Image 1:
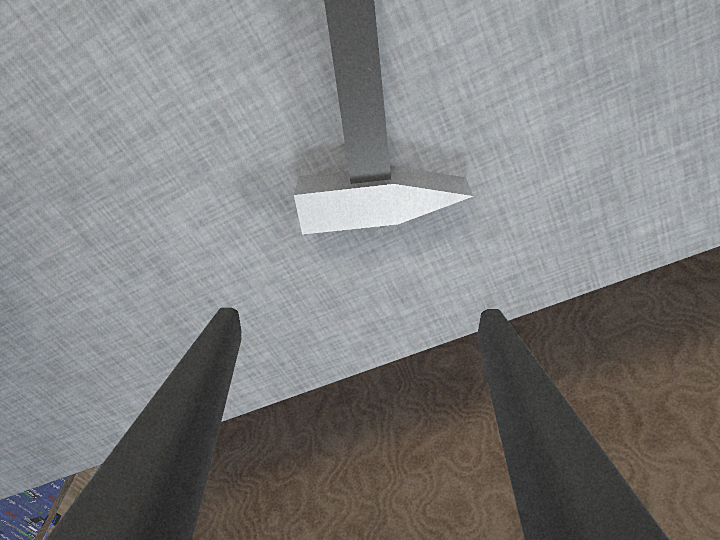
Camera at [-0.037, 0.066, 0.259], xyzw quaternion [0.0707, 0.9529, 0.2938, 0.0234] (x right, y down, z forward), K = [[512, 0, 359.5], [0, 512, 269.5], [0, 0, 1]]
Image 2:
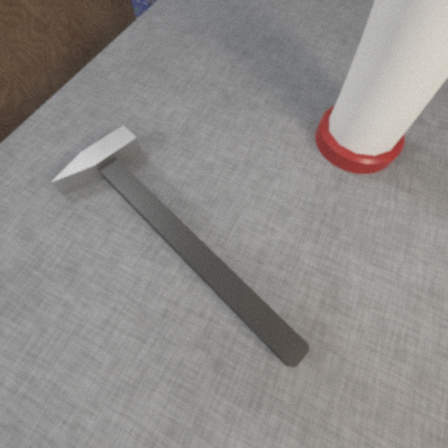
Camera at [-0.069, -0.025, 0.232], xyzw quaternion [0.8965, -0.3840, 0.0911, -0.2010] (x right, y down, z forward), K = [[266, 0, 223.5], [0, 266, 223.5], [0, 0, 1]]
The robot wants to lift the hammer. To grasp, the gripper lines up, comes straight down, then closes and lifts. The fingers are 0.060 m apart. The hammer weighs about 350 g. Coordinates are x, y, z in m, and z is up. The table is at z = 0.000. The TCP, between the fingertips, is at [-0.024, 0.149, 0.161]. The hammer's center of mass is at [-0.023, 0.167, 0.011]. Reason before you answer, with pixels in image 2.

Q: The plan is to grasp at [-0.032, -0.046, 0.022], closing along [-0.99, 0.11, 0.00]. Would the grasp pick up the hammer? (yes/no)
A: Open fingertips: [247, 362] and [304, 305]
Their height above the table: 0.022 m
Way in: clear.
Between the pads: nothing. They close 0.005 m short of it.
Answer: no
